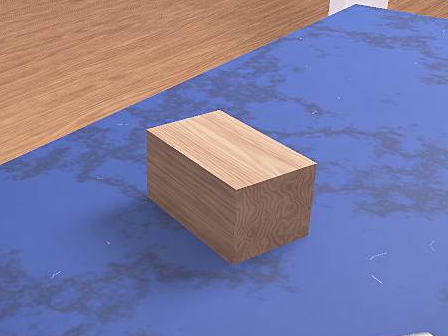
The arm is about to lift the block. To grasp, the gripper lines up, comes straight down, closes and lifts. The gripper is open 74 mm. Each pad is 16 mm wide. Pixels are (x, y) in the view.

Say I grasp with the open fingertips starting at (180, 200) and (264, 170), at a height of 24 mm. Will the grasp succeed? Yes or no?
Yes
